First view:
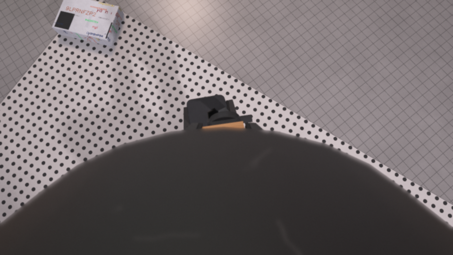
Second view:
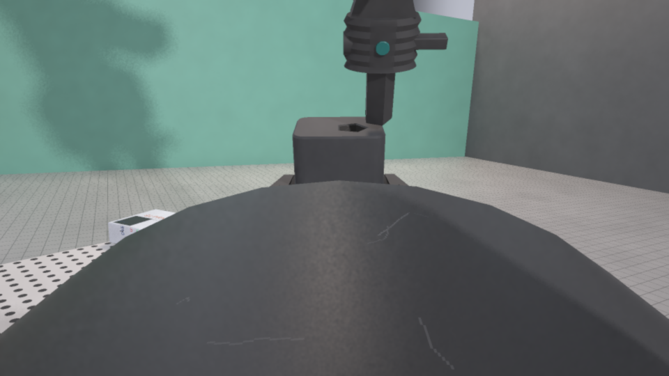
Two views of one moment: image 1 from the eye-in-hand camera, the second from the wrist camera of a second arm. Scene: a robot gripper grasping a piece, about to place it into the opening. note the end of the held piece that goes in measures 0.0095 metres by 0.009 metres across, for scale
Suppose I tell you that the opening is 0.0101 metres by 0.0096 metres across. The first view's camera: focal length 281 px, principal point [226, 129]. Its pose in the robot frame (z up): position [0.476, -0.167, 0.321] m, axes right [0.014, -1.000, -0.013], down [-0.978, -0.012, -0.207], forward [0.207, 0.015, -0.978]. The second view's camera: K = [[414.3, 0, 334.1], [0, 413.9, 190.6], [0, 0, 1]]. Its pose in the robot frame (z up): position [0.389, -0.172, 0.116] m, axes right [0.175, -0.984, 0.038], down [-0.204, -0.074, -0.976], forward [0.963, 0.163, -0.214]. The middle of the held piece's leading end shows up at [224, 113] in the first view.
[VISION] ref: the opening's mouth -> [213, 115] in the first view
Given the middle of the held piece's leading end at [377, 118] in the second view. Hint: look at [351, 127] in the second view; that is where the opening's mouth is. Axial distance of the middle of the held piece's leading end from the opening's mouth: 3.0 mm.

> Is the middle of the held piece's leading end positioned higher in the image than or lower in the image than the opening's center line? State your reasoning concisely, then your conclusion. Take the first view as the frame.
Tip at [224, 113], opening at [213, 115]
Gap along the axis ≈ 3.0 mm
Pushed straight in, it lands at [224, 113]
Its miss has a component of 1.7 px up in the image
Scale that way ≈ 1.27 px/mm
Offset = 1.7 / 1.27 = 1.3 mm
Answer: higher

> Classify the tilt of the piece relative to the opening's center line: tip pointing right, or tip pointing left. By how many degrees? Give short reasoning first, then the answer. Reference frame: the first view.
Tip at [224, 113]
30 mm back along its center line: [224, 123]
If it were straight, that would be at [222, 111]
The difference has a component of 1.5 px right
At about 1.48 px/mm, that's 1.5 / 1.48 = 1.0 mm
Its rear end leans asin(1.0 / 30) = 2° that way, so its tip points left
Answer: left, 2°

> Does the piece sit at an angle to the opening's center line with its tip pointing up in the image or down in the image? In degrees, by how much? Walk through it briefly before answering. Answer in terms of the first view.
Tip at [224, 113]
30 mm back along its center line: [224, 123]
If it were straight, that would be at [222, 111]
The difference has a component of 12.2 px down in the image
At about 1.49 px/mm, that's 12.2 / 1.49 = 8.2 mm
Its rear end leans asin(8.2 / 30) = 16° that way, so its tip points up in the image
Answer: up, 16°

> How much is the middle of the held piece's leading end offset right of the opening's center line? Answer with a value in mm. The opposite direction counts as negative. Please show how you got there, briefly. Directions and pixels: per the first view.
Tip at [224, 113], opening at [213, 115]
Gap along the axis ≈ 3.0 mm
Pushed straight in, it lands at [224, 113]
Its miss has a component of 10.8 px right
Scale that way ≈ 1.27 px/mm
Offset = 10.8 / 1.27 = 8.5 mm
Answer: 8.5
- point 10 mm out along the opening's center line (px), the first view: [212, 114]
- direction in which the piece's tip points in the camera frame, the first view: [-0.01, -0.28, 0.96]
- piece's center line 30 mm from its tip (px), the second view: [381, 29]
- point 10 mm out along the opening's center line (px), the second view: [352, 98]
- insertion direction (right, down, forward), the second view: [0.01, 0.91, 0.42]
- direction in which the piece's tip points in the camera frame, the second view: [0.02, 0.76, 0.65]
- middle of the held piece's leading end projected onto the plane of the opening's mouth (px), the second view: [377, 127]
